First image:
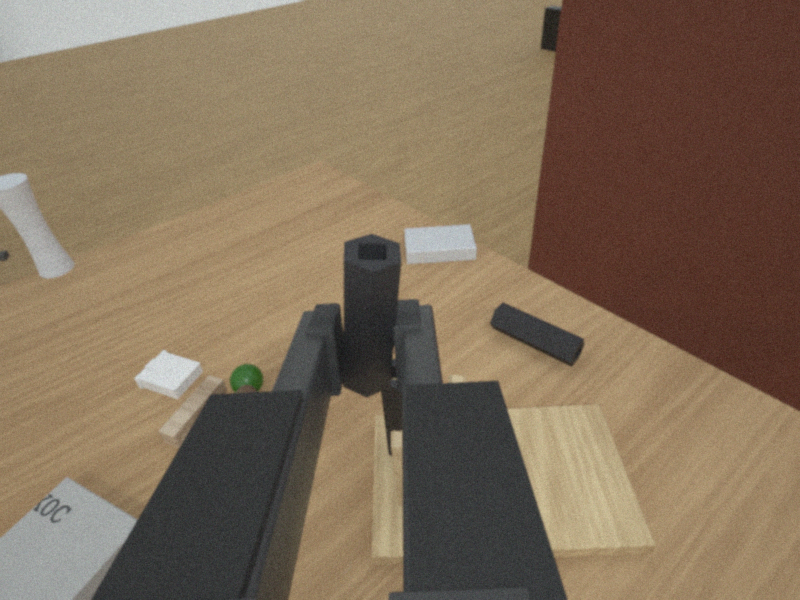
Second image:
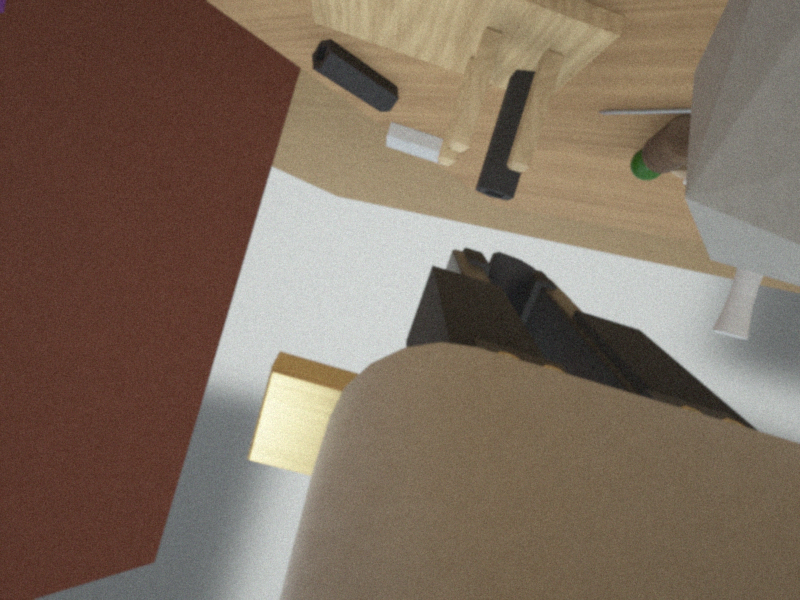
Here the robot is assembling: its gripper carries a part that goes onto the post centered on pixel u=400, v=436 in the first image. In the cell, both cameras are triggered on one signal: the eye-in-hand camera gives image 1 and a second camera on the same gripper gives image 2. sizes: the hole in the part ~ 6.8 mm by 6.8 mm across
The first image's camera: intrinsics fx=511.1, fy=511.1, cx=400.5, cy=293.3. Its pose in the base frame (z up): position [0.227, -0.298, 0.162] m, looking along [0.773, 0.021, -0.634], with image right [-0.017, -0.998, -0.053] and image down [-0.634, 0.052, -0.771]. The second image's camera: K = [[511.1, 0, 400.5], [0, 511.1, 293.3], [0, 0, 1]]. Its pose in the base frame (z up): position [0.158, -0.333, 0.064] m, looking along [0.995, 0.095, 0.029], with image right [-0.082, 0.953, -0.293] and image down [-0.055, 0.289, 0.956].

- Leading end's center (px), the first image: [366, 377]
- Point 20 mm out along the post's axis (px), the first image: [396, 397]
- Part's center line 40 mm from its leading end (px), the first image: [371, 269]
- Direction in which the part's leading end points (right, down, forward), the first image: [-0.07, 0.77, 0.64]
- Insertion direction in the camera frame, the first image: [0.05, 0.77, 0.63]
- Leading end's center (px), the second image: [513, 259]
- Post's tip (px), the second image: [516, 169]
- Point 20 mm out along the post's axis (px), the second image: [499, 227]
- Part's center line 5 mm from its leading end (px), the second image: [507, 273]
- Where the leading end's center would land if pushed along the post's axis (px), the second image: [539, 178]
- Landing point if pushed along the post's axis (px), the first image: [375, 435]

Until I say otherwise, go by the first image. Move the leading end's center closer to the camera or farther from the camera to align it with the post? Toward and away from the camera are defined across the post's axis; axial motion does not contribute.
Closer

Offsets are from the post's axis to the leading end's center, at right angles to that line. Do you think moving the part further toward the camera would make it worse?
No

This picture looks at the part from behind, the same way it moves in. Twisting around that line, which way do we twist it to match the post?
Clockwise.

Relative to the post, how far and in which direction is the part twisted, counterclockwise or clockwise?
It's twisted 2° counterclockwise.
